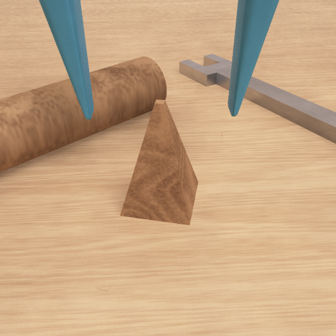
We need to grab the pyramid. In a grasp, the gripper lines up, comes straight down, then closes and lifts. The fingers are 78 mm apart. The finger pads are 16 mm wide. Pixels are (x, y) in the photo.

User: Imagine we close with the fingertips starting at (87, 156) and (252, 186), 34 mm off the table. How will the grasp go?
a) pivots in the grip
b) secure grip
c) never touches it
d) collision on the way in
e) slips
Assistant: c
